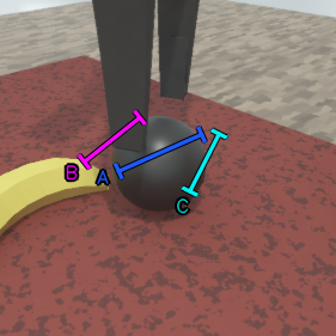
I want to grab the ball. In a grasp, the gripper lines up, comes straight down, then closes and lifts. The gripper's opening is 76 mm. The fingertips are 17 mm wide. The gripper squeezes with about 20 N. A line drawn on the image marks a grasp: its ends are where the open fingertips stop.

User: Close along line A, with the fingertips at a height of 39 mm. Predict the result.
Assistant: It's held firmly, and lifts cleanly.
